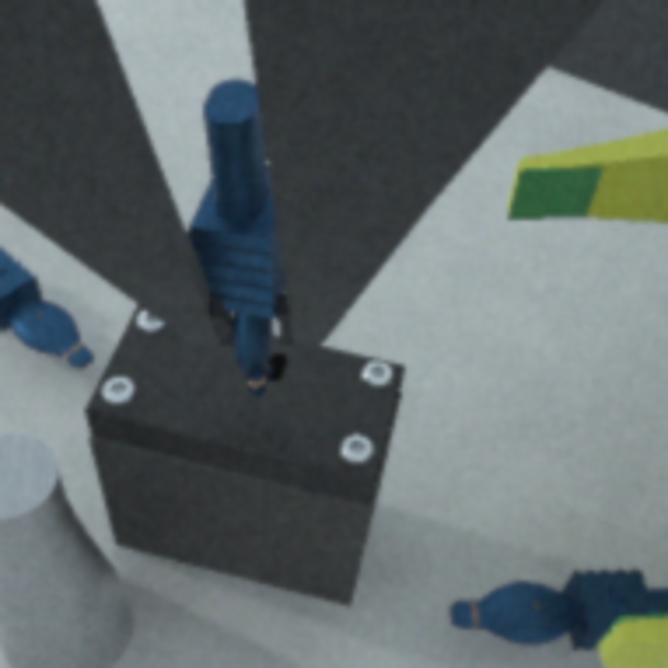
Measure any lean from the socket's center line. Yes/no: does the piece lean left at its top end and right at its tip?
yes

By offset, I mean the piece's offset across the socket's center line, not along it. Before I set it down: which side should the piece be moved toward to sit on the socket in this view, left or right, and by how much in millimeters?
Right, 3.2 millimeters

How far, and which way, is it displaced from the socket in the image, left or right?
3.2 mm left

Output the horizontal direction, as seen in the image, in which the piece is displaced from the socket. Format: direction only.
left

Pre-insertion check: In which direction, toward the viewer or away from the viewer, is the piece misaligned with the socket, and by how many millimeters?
Toward the viewer, 11.4 mm
